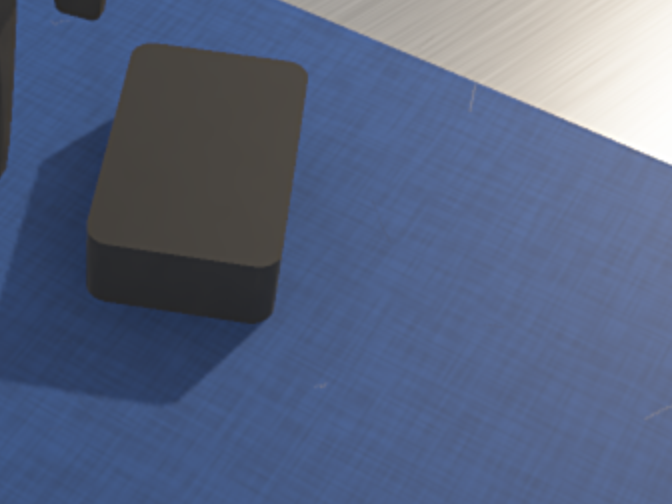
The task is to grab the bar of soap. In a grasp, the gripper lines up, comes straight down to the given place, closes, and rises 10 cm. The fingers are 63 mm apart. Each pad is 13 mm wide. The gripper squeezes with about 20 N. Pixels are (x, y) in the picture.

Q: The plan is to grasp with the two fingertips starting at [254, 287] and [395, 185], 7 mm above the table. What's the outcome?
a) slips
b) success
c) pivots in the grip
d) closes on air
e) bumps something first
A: e
